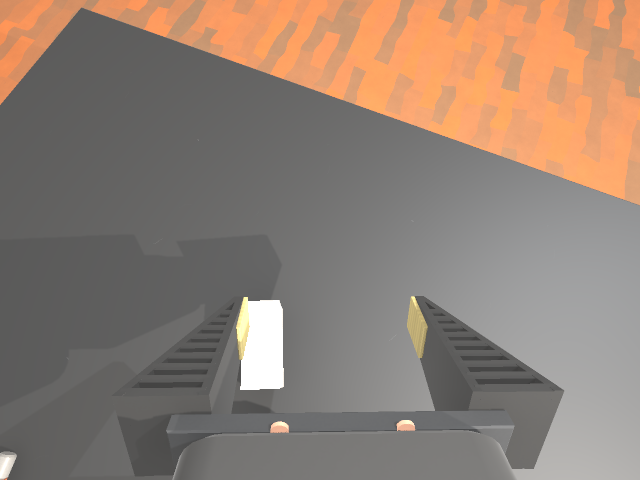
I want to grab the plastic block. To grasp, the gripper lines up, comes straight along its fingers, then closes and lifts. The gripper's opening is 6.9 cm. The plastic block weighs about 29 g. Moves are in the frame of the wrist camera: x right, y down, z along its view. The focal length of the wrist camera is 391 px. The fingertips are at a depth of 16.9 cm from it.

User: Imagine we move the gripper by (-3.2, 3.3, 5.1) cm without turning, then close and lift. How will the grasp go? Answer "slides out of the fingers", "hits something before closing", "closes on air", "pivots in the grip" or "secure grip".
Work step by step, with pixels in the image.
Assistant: Open fingertips: (207, 354) and (330, 353)
Their height above the table: 2.7 cm
Way in: clear.
The fingers overlap it by 1.7 cm from their tips.
Width at the pads: 2.1 cm
Once gripped, the pads press on it head-on.
Weight: about 29 g
Center of mass: (263, 345)
The pads can hold that.
Answer: secure grip
